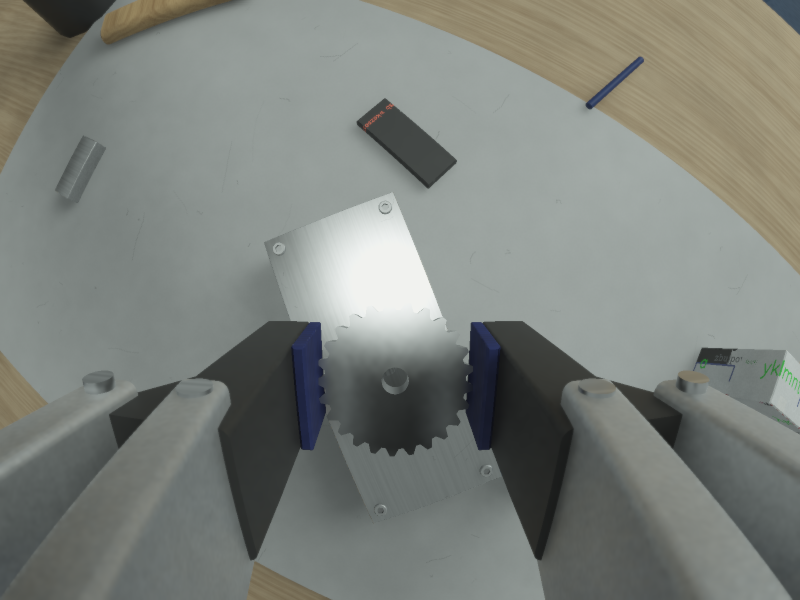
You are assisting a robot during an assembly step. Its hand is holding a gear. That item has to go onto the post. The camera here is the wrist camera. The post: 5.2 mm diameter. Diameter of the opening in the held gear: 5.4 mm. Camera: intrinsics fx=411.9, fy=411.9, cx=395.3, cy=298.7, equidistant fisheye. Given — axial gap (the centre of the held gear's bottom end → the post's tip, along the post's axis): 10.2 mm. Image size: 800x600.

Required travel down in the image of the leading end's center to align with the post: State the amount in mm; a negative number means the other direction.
-1
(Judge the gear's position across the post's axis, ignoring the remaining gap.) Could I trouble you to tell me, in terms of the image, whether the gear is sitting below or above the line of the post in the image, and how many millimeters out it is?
Below, 1 mm
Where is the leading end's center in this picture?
[395, 375]
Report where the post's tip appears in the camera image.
[386, 365]
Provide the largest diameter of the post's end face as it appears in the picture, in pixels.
21 px
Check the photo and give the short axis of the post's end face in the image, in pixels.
21 px
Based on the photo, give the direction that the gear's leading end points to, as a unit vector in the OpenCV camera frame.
[0.00, 0.06, 1.00]
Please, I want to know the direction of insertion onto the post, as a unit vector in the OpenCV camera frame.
[0.00, 0.07, 1.00]
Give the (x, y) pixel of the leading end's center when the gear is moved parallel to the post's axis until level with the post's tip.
[395, 370]
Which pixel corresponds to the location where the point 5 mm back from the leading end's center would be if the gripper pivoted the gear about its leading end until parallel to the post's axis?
[395, 377]
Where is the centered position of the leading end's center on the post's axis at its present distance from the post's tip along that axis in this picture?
[385, 369]
